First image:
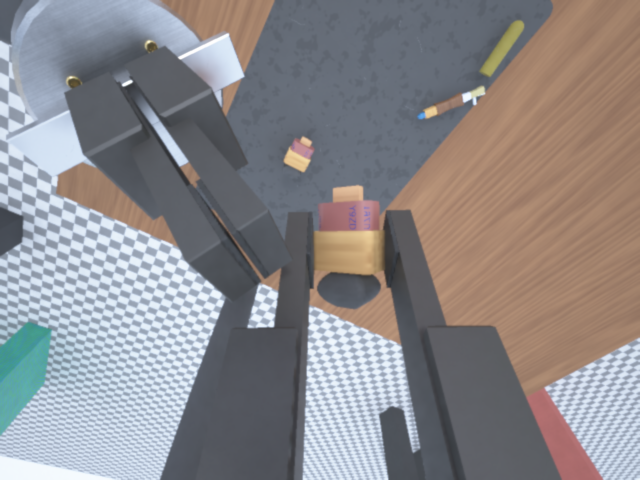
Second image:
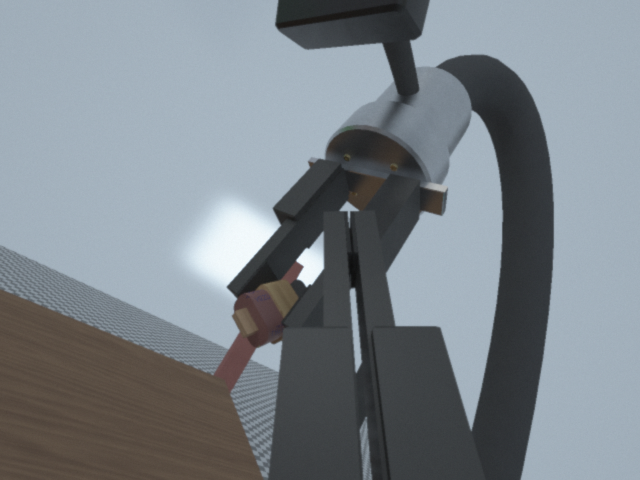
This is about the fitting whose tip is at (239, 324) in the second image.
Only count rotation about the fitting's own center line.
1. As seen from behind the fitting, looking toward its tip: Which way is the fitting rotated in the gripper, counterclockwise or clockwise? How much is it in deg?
32° counterclockwise
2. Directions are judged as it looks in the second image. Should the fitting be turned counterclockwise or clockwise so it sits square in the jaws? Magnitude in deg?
32° counterclockwise
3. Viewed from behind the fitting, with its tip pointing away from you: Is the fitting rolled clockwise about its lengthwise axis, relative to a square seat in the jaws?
no
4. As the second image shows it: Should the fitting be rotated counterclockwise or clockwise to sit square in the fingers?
counterclockwise
